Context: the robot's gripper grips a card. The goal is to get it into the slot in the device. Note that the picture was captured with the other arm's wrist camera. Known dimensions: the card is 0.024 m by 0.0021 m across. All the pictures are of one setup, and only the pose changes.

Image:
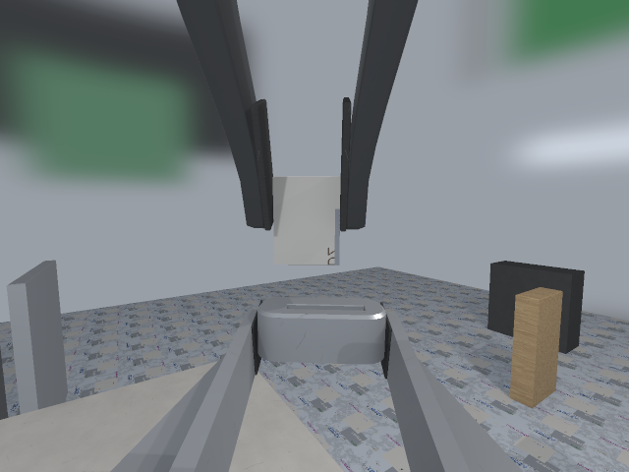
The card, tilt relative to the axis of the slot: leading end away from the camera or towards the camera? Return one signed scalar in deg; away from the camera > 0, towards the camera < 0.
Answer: 0.3

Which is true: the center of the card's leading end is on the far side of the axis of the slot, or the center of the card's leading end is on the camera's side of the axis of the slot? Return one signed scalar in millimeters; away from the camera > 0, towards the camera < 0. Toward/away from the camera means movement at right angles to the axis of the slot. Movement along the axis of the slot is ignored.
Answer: 12.5

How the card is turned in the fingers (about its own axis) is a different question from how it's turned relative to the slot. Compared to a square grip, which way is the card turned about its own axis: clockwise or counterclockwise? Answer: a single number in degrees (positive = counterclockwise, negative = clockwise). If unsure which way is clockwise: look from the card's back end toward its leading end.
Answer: 2.1

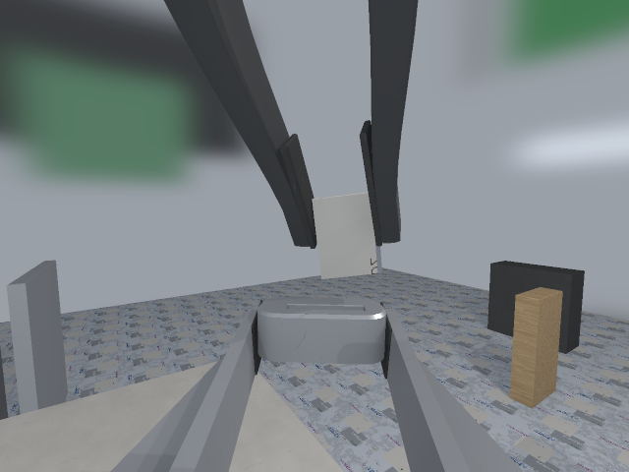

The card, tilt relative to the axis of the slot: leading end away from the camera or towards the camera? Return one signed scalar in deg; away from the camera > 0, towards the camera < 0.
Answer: 3.5

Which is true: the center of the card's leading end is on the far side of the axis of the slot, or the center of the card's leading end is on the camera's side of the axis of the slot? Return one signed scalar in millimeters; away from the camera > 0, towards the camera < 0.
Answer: 20.6

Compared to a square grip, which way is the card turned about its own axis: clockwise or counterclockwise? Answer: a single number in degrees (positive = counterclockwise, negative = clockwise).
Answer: 17.4
